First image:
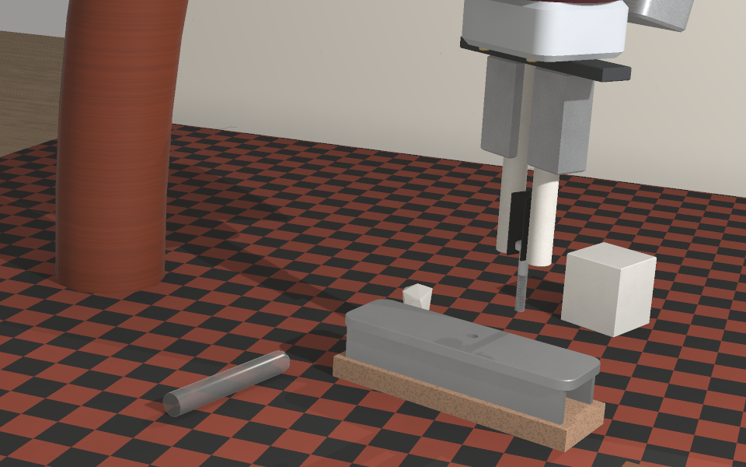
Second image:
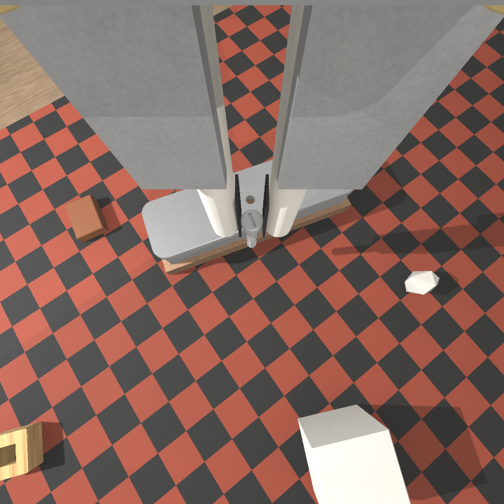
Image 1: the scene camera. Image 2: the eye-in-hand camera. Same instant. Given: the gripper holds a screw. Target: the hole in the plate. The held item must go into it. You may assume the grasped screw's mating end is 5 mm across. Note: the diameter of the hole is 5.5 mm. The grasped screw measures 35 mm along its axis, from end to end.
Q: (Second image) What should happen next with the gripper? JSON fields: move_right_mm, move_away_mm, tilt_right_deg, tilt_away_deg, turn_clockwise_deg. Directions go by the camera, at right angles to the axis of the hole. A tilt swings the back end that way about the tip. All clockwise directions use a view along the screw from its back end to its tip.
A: {"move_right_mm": -0.5, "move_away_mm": 29.5, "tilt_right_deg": 0, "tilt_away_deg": 0, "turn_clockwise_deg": 0}
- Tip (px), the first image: (519, 310)
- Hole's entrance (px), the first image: (472, 335)
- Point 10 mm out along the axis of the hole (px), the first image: (473, 316)
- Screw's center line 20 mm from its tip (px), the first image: (522, 271)
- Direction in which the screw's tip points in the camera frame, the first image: [-0.05, 0.96, 0.28]
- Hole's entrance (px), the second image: (250, 199)
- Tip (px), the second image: (251, 243)
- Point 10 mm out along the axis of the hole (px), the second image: (250, 191)
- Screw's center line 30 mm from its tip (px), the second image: (251, 223)
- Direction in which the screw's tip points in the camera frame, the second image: [-0.01, 0.25, 0.97]
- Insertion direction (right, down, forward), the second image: [0.00, 0.25, 0.97]
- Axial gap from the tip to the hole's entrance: 8.2 mm
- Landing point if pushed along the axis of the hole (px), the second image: (251, 247)
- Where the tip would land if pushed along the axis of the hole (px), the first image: (518, 325)
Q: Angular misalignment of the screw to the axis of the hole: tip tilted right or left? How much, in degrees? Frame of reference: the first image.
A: 0 deg
